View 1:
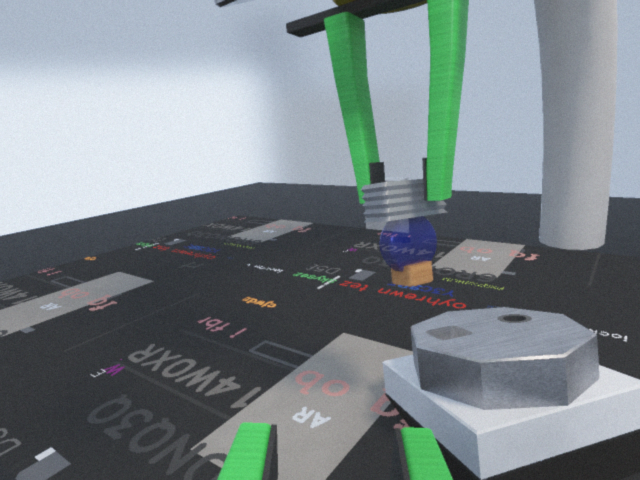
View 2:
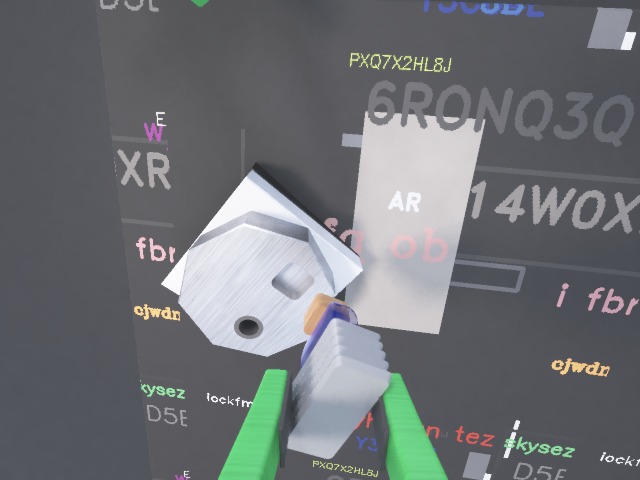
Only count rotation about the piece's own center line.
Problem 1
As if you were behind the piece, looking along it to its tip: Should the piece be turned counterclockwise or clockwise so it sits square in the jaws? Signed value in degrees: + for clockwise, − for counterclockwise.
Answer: -26
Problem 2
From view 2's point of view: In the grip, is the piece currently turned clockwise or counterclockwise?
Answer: Clockwise
